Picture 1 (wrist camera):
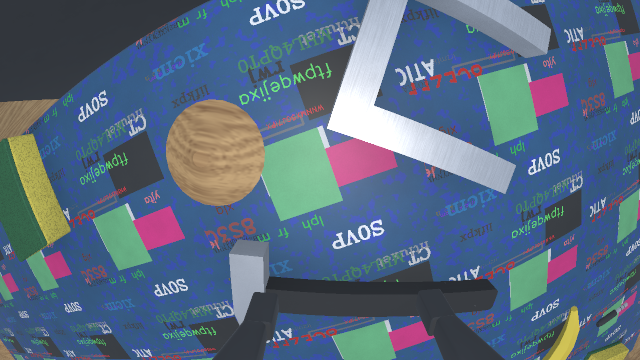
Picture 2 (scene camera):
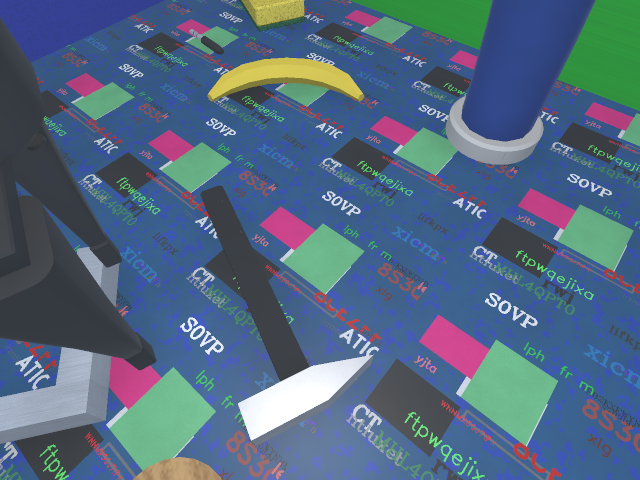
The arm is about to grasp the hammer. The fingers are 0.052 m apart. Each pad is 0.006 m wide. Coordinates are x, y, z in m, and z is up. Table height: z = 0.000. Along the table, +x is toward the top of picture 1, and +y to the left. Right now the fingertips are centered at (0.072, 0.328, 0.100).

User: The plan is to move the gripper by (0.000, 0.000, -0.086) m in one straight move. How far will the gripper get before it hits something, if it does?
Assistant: All the way
